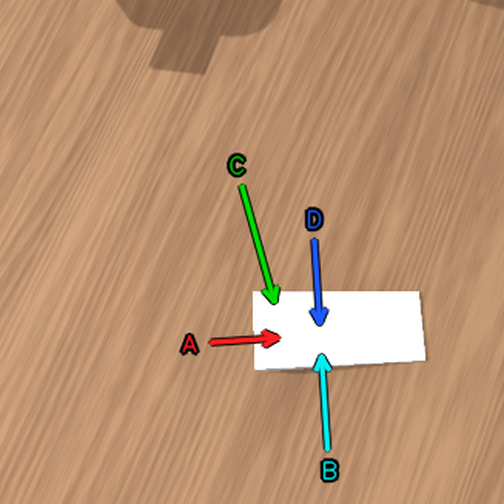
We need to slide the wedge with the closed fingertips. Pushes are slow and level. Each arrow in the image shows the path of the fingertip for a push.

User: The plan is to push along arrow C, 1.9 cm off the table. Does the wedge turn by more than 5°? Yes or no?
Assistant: Yes
